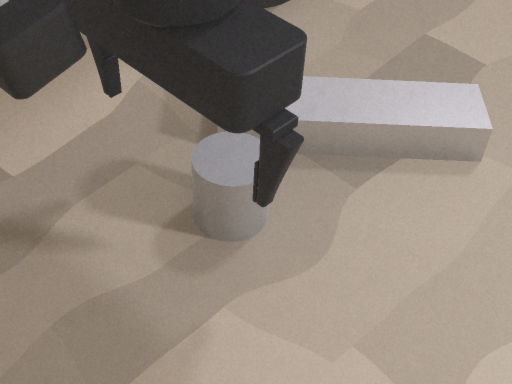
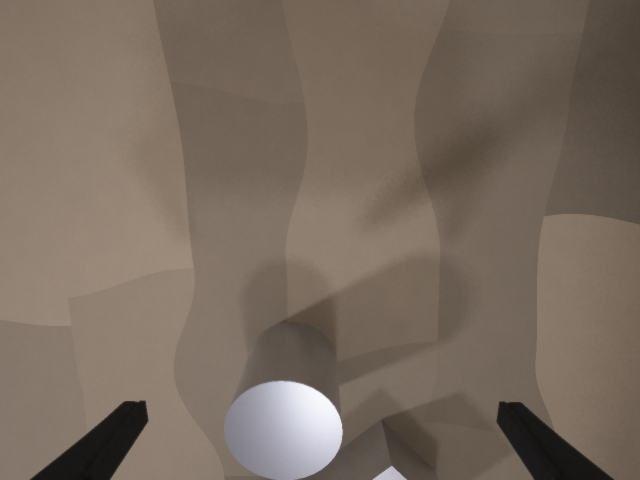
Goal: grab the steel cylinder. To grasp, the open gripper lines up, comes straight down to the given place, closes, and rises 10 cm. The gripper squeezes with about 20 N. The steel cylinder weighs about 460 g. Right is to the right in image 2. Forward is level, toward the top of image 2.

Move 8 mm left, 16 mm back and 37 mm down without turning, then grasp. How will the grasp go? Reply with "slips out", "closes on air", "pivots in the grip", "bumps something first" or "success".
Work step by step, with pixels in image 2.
Open fingertips: (176, 378) and (426, 379)
Their height above the table: 19 mm
Way in: clear.
The fingers overlap it by 23 mm from their tips.
Width at the pads: 41 mm
Once gripped, the pads press on it about 5° from head-on.
Weight: about 460 g
Center of mass: (288, 392), 5 mm horizontally from the middle of where it's gripped
The pads can hold that.
Answer: success

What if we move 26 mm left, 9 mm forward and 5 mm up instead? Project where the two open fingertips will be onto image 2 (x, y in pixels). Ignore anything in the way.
(40, 396) and (415, 397)

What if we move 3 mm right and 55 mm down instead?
(213, 322) and (441, 322)
